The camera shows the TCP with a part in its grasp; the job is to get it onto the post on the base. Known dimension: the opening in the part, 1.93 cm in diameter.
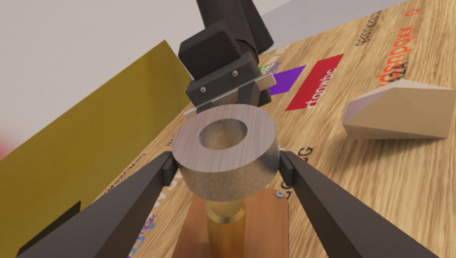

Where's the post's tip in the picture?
[225, 203]
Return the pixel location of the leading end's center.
[230, 162]
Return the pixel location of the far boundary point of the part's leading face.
[229, 132]
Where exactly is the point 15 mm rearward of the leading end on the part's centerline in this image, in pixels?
[223, 134]
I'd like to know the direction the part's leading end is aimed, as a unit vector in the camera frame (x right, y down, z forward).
[0.20, 0.79, 0.59]
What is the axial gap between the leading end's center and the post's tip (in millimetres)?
23.0 mm
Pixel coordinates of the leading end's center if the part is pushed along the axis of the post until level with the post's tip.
[231, 199]
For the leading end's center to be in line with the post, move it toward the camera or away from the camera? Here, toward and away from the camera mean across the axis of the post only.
Toward
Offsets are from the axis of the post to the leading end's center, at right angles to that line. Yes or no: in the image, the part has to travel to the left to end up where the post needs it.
Yes
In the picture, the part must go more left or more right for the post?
More left
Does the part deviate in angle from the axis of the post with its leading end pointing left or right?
Right
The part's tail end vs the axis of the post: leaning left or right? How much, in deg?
Left, 11°
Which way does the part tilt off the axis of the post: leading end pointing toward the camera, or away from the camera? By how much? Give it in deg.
Away, 3°
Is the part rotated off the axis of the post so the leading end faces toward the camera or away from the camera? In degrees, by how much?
Away, 3°
